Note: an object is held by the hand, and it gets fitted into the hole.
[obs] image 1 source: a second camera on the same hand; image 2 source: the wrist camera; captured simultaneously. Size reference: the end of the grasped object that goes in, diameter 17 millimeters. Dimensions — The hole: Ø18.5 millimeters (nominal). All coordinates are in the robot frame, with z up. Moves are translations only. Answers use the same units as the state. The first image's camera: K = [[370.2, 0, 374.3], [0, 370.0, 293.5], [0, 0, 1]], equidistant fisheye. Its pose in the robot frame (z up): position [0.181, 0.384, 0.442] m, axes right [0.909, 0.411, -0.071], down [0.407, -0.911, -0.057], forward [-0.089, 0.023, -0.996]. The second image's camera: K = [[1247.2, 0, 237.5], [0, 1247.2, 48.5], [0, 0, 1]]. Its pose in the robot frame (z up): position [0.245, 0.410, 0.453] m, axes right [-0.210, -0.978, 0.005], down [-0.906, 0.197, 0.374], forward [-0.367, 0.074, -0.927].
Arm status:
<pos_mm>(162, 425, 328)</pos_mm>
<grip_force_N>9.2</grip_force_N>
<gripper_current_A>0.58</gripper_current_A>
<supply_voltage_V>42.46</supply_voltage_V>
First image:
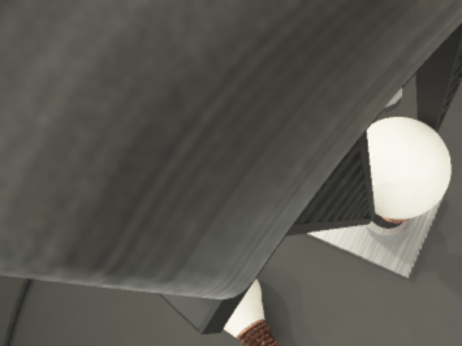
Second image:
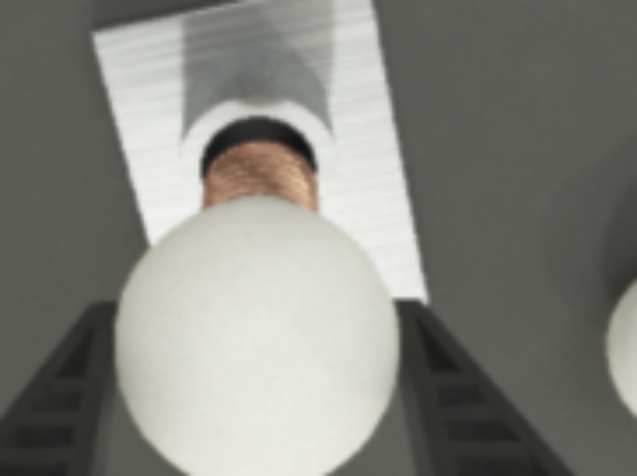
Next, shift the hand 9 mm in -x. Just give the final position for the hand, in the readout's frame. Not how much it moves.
(153, 425, 328)
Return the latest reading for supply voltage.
42.46 V
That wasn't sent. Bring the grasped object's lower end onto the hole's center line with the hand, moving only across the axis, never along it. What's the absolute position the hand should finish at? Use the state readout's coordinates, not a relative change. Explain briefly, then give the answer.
Now at (162, 425, 328)
Move by (-5, 1, 0)
x: 162 - 5 = 157
y: 425 + 1 = 426
z: 328 + 0 = 328
Answer: (157, 426, 328)
